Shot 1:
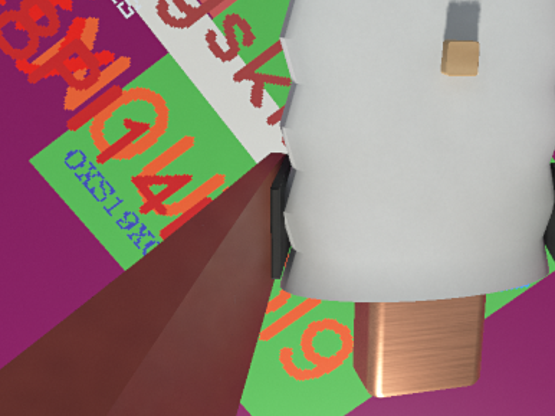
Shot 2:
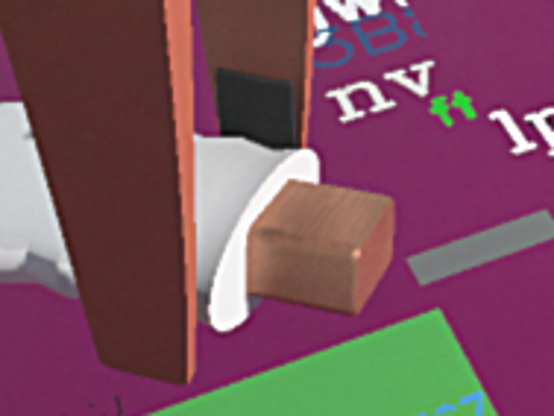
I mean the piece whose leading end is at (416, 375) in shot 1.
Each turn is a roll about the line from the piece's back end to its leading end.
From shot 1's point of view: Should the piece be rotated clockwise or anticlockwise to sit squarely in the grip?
Clockwise
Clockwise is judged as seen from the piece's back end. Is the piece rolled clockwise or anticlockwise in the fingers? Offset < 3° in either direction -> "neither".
Anticlockwise
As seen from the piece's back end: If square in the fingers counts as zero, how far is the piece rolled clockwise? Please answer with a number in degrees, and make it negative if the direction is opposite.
-17
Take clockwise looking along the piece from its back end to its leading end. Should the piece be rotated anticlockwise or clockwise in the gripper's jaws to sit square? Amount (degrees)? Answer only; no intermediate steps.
17° clockwise
